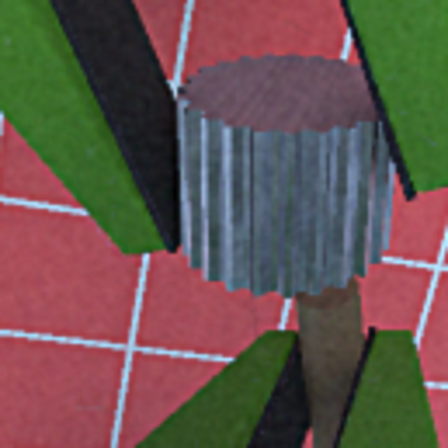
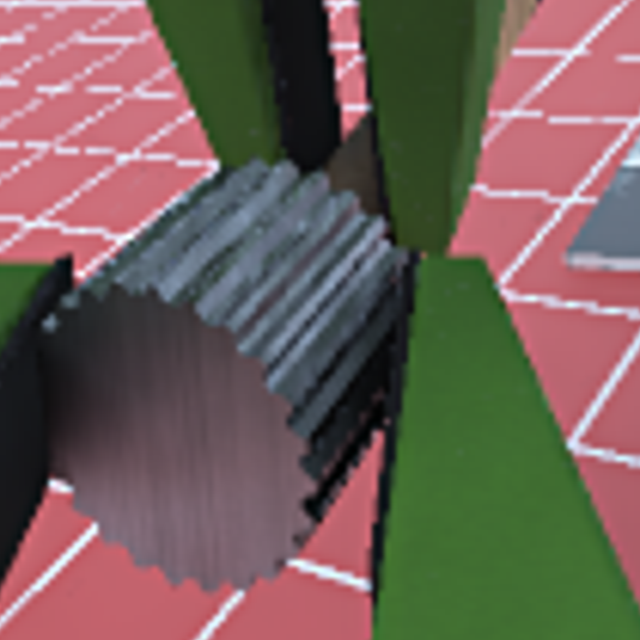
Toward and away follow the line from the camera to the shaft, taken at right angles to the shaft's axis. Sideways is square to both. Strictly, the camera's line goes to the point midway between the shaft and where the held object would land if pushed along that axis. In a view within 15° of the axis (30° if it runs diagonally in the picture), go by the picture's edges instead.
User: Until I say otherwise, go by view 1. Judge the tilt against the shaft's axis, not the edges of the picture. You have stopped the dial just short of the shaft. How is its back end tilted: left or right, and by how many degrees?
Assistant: Right, 7°
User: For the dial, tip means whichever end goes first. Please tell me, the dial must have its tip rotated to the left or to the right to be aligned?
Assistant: To the right.
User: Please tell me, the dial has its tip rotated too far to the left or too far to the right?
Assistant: Too far to the left.
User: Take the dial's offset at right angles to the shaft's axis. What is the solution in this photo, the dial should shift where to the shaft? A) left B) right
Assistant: B
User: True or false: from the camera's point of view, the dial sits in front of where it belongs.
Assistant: True
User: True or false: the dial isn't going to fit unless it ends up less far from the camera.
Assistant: False
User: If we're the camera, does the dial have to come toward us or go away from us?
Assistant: away from us
